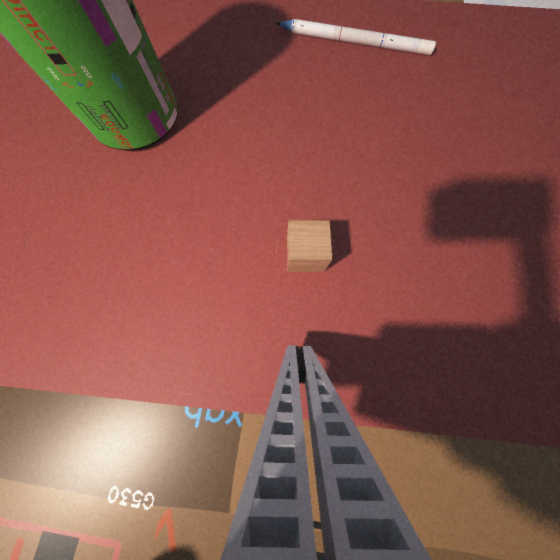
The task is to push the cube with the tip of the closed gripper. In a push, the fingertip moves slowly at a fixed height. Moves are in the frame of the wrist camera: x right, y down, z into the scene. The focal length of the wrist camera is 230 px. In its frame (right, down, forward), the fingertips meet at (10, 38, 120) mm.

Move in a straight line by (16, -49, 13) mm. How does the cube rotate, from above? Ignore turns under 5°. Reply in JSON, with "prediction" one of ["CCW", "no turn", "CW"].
{"prediction": "CCW"}
